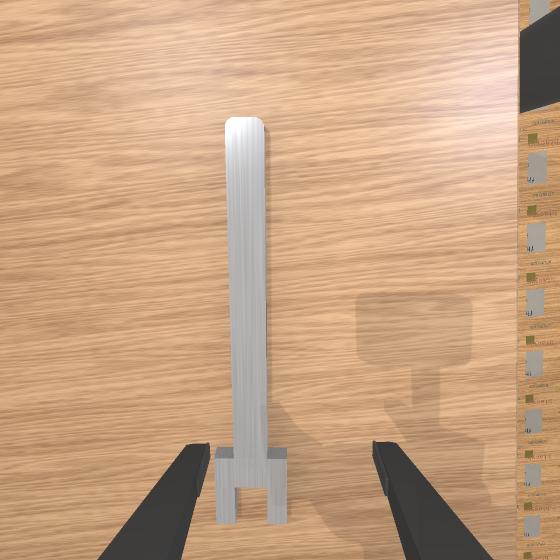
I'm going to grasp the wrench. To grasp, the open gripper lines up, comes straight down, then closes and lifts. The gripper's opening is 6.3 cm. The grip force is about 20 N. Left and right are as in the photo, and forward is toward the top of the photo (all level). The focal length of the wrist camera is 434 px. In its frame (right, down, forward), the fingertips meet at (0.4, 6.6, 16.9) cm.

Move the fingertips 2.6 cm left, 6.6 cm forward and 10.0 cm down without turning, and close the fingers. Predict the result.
It swings in the fingers, since they grip too far from its center of mass.
